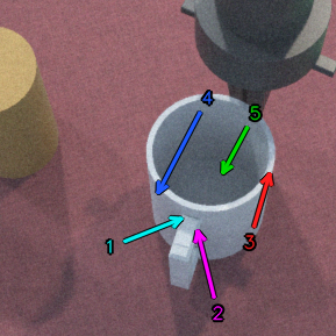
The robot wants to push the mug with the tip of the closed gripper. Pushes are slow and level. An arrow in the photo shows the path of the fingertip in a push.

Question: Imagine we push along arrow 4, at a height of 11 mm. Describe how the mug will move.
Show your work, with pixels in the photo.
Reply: The push goes from (200, 112) to (158, 192).
In the photo, it goes mostly down.
The center of mass is at (206, 193). Projected to the push's height, it's at (205, 209).
The push's line passes left of the center of mass.
Pushing down, left of the center of mass, turns it counterclockwise.
Answer: It slides, and turns counterclockwise by about 40° (seen from above).
